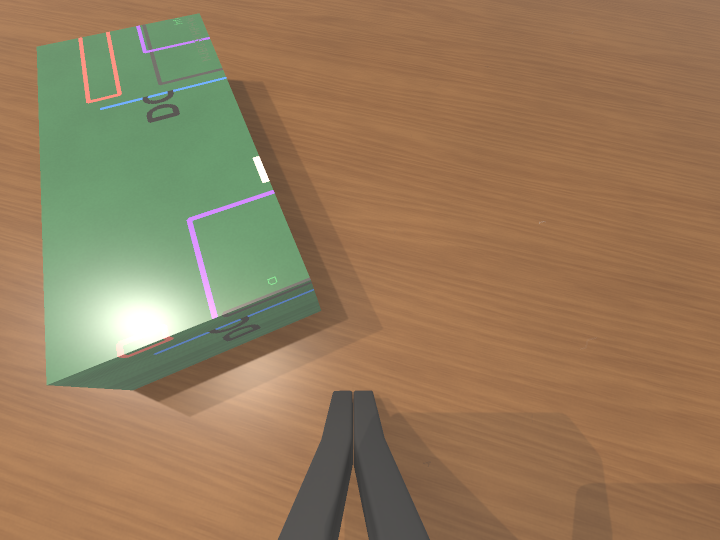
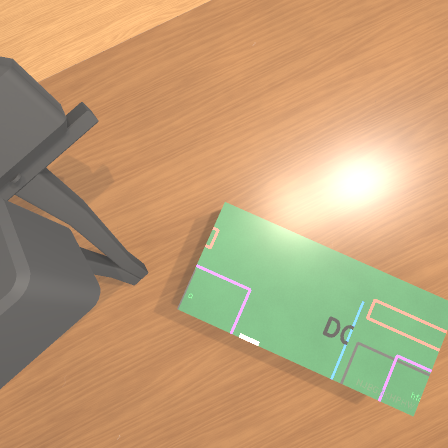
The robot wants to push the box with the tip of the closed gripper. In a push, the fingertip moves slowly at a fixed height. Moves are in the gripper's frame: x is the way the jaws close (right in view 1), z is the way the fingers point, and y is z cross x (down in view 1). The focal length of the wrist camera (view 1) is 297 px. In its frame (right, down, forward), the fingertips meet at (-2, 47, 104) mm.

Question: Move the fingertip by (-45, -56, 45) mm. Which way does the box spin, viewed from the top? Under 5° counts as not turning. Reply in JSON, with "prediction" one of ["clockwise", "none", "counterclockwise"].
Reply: {"prediction": "counterclockwise"}

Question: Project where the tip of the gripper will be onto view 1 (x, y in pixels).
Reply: (251, 228)

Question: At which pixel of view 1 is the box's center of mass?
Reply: (171, 171)
